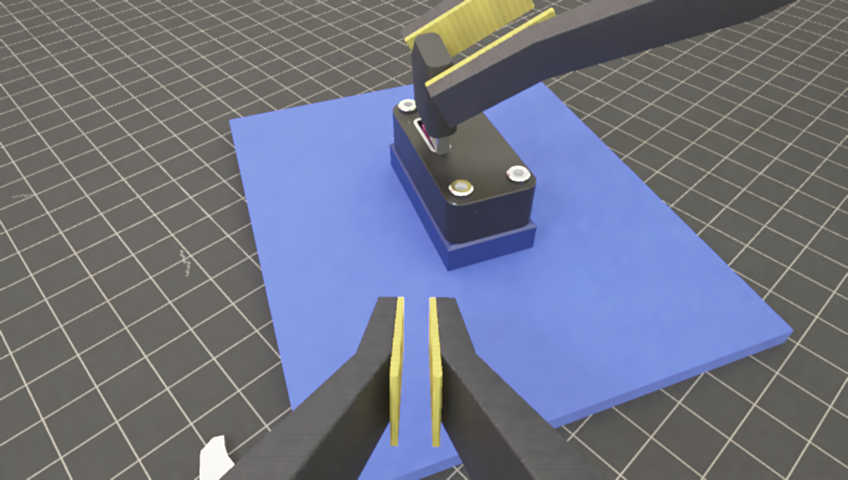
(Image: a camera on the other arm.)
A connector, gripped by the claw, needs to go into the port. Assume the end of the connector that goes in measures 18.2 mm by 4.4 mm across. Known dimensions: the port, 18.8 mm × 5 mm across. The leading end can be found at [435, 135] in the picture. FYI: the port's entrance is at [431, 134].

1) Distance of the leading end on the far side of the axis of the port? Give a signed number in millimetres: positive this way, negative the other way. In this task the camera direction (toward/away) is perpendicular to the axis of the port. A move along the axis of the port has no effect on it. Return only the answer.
-2.8
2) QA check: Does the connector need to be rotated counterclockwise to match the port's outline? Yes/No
Yes
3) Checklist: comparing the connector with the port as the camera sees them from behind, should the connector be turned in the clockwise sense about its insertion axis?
No
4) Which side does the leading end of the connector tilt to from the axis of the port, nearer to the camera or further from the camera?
further
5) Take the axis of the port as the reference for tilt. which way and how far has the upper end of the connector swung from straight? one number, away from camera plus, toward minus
-8°
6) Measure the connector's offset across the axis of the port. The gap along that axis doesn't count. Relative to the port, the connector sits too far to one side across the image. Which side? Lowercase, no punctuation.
right
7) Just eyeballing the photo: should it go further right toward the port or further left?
It should go further left.
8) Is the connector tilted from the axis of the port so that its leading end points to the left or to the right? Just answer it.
right
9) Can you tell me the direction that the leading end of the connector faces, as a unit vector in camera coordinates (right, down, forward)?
[0.04, 0.60, 0.80]
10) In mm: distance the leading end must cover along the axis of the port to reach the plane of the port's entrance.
1.3 mm
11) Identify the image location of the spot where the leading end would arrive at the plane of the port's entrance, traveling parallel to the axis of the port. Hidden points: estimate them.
[435, 139]
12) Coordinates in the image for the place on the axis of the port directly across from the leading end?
[431, 130]
